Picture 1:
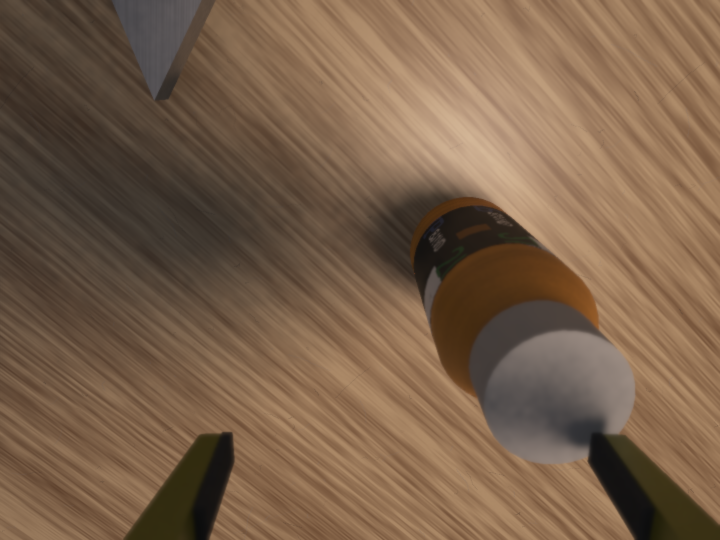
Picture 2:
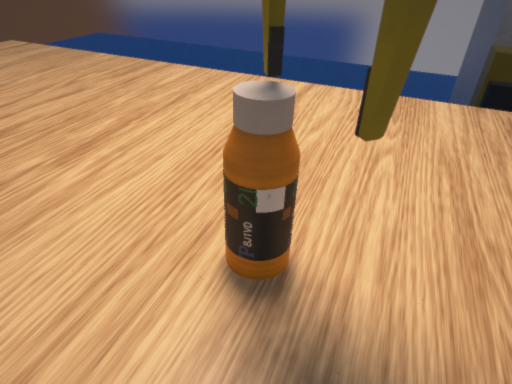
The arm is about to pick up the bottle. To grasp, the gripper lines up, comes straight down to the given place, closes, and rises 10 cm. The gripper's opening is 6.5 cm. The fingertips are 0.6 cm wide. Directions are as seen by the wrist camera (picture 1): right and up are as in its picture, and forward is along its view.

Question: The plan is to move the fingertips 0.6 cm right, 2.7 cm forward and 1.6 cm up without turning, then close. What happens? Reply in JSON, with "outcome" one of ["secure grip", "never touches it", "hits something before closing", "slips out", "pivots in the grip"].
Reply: {"outcome": "hits something before closing"}

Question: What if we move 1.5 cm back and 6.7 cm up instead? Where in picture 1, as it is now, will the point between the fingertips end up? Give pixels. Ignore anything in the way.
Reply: (420, 47)

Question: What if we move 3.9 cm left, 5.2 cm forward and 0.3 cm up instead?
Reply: (252, 379)

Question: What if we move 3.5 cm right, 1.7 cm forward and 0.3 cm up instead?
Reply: (570, 409)

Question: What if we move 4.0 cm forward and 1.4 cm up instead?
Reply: (397, 344)

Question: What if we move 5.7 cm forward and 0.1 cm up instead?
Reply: (393, 382)

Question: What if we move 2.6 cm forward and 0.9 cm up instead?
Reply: (401, 374)
